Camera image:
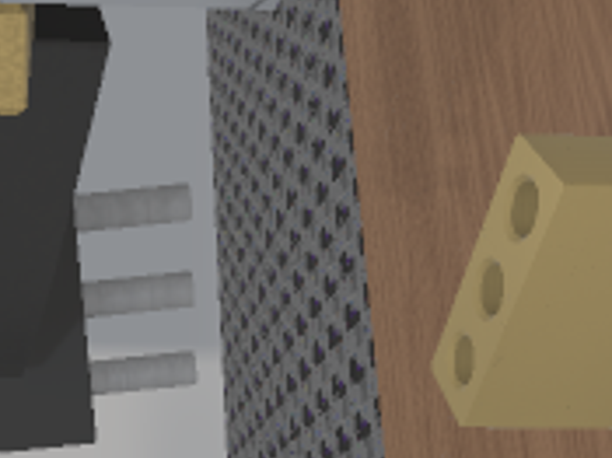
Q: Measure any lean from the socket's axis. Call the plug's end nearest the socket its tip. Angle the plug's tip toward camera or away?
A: away

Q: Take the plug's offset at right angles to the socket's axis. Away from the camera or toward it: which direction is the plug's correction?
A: Toward the camera.

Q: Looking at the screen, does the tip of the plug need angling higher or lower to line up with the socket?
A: Lower

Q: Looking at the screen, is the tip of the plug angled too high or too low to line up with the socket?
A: Too high
